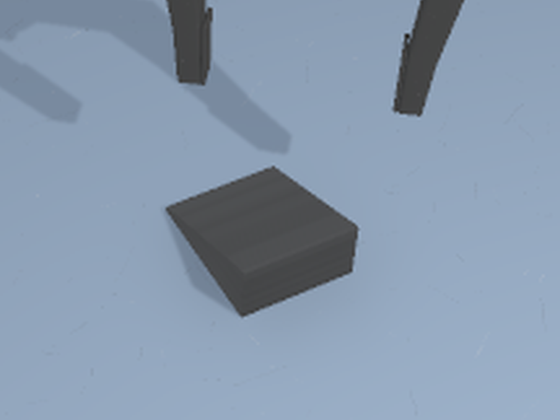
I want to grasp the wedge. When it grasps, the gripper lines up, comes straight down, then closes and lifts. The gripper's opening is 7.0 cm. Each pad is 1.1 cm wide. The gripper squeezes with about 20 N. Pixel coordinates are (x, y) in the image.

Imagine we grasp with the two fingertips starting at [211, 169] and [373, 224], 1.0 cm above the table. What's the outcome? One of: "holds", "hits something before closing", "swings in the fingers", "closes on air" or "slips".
slips
